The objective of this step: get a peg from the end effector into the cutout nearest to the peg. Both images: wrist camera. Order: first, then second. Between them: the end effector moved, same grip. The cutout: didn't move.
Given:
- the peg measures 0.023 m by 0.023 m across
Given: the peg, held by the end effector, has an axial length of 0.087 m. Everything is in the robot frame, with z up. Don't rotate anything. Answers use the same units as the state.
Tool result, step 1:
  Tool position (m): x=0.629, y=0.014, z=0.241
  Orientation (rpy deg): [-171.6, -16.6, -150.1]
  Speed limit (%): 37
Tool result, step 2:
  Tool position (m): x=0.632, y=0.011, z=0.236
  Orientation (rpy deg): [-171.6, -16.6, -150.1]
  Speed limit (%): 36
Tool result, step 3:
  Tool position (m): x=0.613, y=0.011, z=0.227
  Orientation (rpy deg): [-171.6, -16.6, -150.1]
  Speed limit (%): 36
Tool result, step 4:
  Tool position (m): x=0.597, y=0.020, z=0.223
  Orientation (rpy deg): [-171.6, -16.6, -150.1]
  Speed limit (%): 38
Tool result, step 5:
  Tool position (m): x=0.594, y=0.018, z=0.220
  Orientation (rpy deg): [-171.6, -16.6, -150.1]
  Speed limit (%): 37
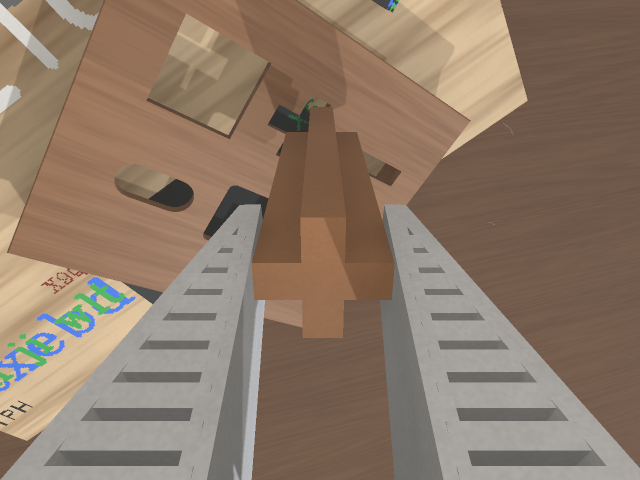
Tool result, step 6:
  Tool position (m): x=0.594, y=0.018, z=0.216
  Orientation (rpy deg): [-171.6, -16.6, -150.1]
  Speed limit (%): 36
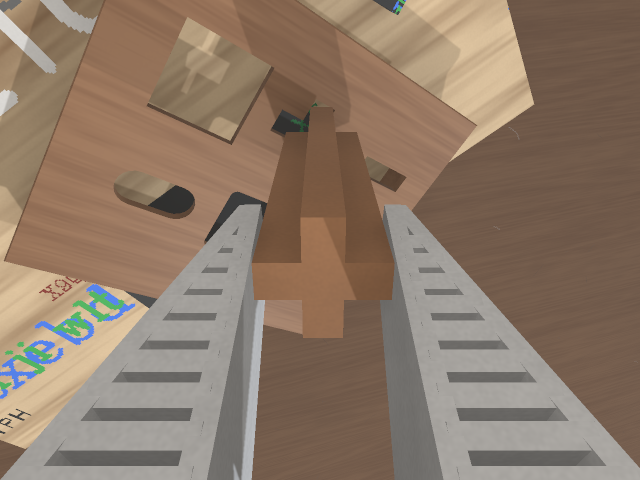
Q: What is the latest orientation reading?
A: [-171.6, -16.6, -150.1]

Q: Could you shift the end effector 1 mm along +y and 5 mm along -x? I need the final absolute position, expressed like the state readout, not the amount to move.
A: x=0.589, y=0.019, z=0.216
